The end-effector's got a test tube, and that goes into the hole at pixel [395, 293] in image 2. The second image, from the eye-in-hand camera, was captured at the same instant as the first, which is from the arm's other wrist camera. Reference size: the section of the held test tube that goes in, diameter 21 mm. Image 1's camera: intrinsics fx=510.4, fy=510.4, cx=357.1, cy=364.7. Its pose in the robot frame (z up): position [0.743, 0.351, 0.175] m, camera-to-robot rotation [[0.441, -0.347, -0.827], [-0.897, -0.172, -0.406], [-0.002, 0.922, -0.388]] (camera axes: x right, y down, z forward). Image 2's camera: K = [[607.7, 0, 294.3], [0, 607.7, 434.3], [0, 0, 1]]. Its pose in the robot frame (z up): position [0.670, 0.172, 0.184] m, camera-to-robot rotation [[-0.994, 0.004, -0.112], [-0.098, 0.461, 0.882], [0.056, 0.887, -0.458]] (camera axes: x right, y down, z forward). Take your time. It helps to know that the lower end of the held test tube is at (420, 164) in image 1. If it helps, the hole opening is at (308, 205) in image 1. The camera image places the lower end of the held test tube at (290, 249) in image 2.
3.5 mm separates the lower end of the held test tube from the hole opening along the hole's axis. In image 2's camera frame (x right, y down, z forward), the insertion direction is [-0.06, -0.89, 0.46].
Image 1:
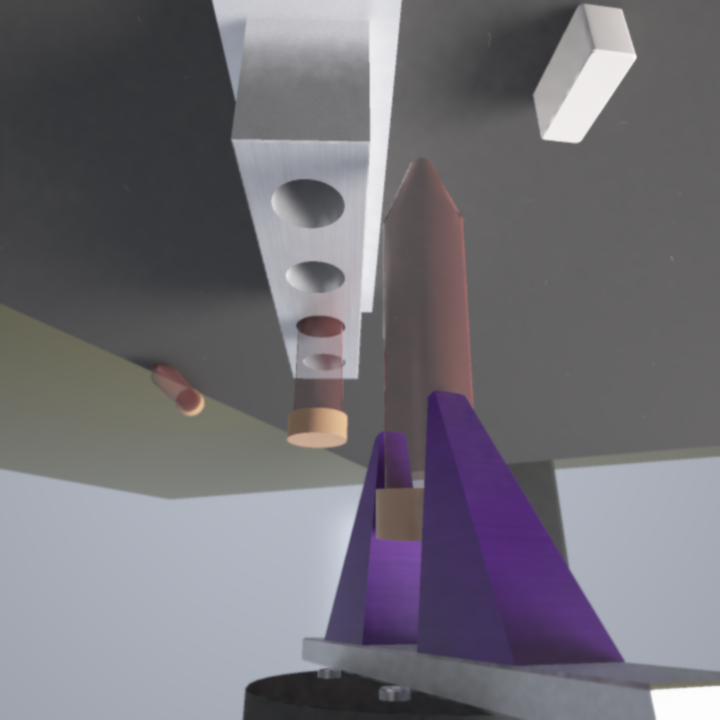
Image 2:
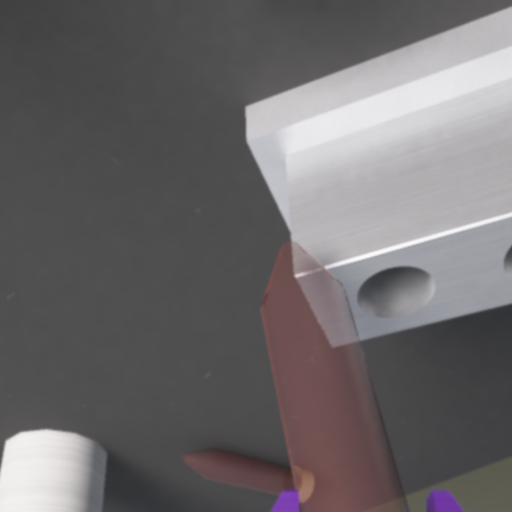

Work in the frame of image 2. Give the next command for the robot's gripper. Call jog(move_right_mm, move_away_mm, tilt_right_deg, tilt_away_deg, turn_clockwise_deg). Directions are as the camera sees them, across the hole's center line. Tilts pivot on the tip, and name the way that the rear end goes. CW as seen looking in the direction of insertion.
jog(26.9, 27.9, -7, 1, 0)
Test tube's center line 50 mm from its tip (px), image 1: (425, 336)
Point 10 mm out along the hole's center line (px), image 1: (307, 231)
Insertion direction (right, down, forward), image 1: [0.00, -0.92, 0.39]
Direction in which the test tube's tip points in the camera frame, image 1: [0.00, -0.96, 0.27]
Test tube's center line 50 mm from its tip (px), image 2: (330, 412)
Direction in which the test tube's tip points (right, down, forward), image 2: [-0.17, -0.86, 0.49]
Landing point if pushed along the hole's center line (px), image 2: (289, 239)
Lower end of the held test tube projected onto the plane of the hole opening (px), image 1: (419, 154)
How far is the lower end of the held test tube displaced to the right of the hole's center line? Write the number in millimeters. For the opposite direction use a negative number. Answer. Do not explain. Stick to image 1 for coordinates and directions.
+32.8
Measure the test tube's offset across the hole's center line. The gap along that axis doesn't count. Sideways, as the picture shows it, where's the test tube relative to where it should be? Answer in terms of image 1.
Too far right
